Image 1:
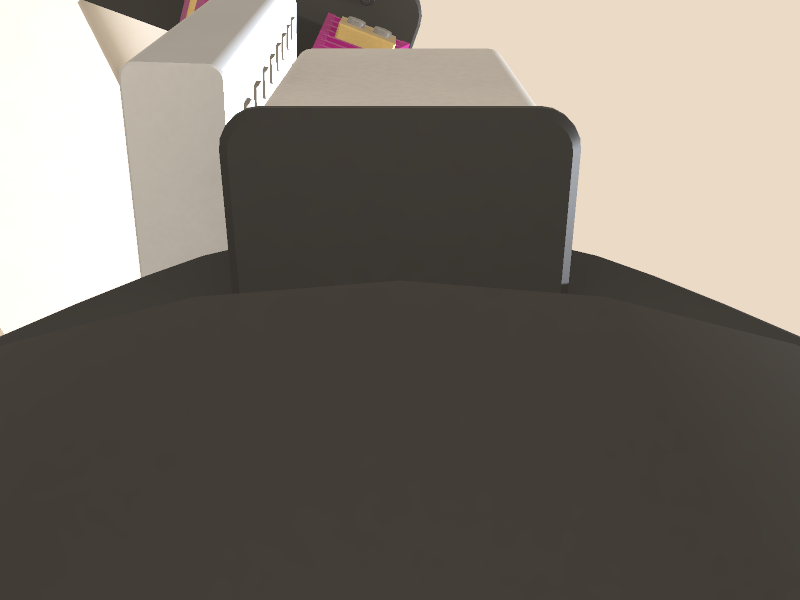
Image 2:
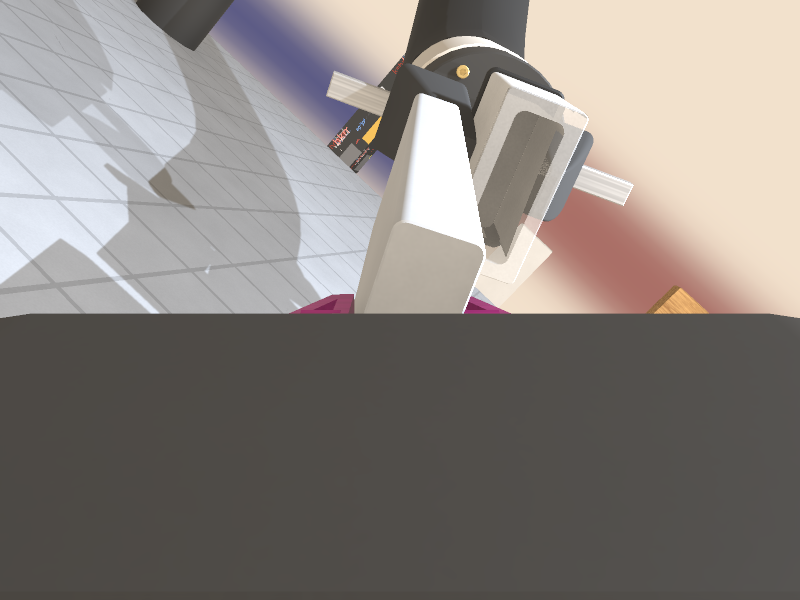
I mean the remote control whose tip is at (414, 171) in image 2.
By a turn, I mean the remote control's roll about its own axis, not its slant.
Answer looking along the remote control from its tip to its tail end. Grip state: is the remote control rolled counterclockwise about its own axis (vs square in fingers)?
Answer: yes
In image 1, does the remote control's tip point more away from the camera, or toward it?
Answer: toward
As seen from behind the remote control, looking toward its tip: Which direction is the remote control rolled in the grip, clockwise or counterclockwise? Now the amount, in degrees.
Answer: clockwise, 18 degrees
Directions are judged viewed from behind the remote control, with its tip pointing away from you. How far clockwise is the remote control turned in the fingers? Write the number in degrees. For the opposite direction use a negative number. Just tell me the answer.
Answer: 18
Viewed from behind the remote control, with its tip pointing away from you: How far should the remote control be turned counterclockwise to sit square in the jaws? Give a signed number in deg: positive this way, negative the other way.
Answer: 18
